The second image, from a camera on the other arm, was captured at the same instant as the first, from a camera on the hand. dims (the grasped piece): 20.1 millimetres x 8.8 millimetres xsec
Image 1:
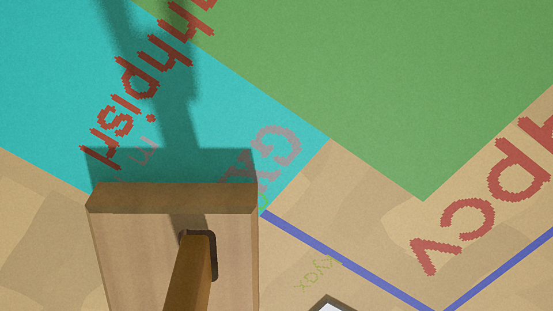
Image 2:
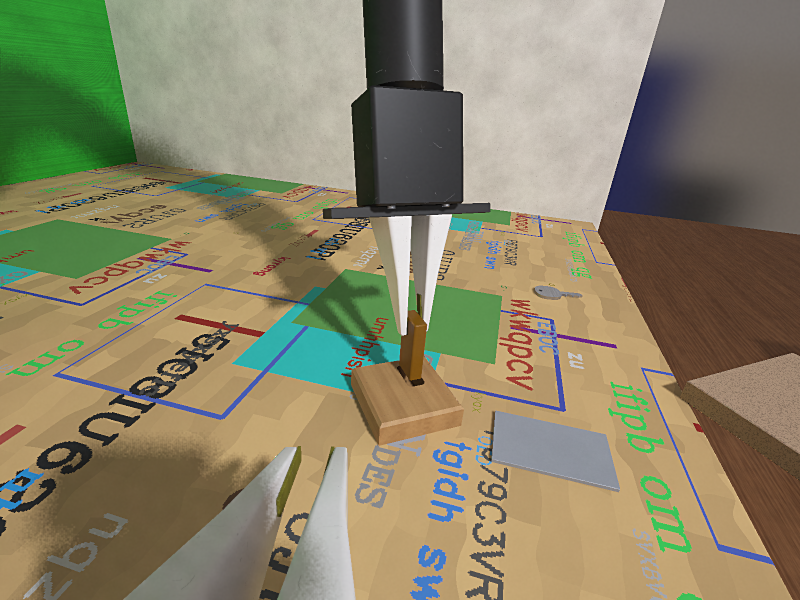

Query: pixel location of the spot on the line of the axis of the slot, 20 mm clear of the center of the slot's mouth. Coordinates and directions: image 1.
(189, 302)
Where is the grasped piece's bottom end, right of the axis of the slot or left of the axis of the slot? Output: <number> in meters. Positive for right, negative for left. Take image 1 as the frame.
-0.0004
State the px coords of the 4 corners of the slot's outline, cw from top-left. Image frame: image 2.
(395, 366), (412, 363), (426, 384), (408, 387)
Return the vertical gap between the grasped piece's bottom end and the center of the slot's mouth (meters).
0.0020 m
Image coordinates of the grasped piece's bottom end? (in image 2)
(409, 371)
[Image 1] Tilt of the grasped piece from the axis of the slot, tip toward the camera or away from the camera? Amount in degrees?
0 deg
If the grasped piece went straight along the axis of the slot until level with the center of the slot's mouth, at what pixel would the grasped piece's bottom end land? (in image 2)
(409, 373)
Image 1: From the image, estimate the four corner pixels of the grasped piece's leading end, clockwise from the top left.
(183, 235), (207, 235), (210, 278), (188, 278)
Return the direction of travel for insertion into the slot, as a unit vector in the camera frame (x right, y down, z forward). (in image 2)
[-0.07, 0.89, 0.45]
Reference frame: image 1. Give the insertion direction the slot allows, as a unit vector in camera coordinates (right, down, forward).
[0.00, -0.50, 0.87]
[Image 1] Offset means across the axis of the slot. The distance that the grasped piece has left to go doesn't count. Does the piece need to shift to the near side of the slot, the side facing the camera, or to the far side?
far
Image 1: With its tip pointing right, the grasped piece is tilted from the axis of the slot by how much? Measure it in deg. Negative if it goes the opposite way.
0
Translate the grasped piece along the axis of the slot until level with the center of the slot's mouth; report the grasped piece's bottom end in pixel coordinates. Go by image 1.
(198, 253)
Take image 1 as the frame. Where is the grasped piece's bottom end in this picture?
(197, 257)
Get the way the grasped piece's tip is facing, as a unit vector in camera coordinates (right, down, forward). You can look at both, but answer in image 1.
[0.00, -0.50, 0.87]
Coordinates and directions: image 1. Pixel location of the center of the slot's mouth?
(198, 256)
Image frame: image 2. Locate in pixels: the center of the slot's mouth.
(410, 374)
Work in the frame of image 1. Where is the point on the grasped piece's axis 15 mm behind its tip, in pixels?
(190, 291)
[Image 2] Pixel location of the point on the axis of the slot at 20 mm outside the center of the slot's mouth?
(413, 349)
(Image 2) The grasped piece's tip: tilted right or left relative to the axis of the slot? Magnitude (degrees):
0 deg
